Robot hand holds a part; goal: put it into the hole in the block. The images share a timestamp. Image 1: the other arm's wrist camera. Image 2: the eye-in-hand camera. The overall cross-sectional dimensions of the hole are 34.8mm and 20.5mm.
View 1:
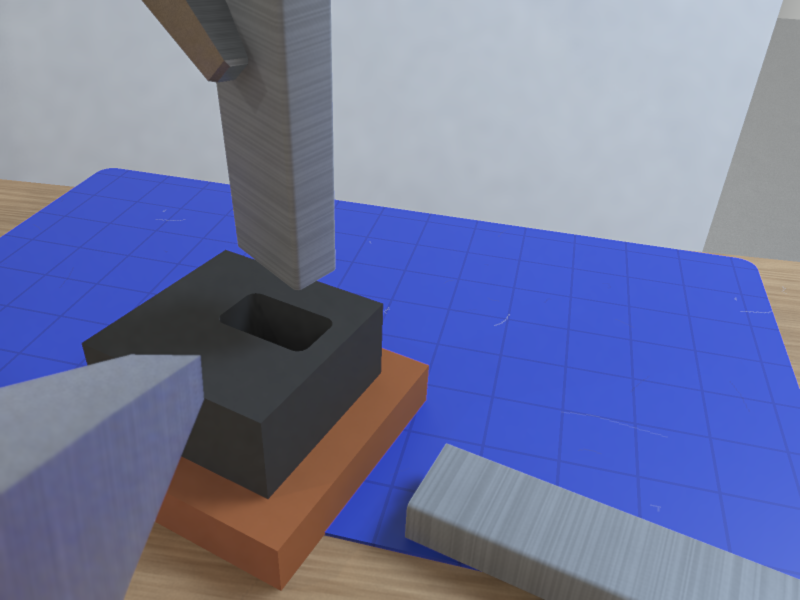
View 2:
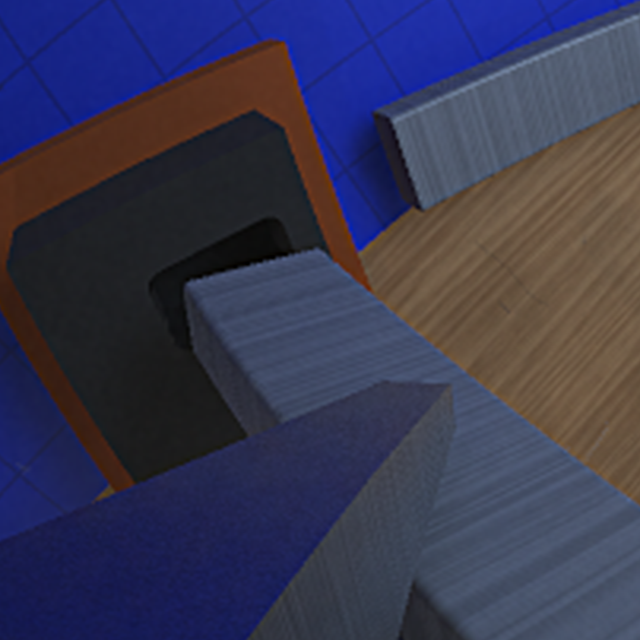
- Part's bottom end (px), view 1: (286, 256)
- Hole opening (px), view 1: (275, 320)
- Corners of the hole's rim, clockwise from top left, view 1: (213, 320), (253, 290), (337, 321), (301, 354)
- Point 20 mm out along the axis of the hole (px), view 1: (272, 269)
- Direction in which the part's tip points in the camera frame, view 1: [-0.05, 0.74, 0.67]
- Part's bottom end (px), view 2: (258, 301)
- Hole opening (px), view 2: (228, 284)
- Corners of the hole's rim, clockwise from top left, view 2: (142, 280), (278, 210), (309, 287), (182, 356)
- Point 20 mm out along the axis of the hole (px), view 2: (247, 315)
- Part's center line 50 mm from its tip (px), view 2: (376, 432)
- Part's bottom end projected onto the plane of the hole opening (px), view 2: (234, 265)
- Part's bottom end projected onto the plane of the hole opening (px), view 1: (289, 318)
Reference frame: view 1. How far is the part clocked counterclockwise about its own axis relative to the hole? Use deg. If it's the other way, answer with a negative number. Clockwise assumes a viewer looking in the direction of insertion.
-16
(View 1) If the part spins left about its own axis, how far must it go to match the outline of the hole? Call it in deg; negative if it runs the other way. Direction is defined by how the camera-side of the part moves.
-16
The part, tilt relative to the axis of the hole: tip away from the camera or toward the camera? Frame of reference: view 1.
Away
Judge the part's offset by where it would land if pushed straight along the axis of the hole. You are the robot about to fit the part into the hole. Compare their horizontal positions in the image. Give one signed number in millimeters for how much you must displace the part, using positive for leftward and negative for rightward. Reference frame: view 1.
+4.5 mm
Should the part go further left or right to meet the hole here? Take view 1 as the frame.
left
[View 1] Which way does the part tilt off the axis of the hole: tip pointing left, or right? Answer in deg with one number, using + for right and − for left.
1
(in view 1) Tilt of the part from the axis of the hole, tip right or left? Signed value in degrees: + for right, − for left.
1
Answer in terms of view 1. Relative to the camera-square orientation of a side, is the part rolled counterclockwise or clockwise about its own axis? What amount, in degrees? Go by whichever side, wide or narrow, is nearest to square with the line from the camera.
Counterclockwise, 36°
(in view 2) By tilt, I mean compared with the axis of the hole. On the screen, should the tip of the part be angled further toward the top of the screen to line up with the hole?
No
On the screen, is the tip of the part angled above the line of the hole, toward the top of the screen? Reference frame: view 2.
Yes
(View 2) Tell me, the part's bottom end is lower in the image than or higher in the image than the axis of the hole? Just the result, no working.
Higher
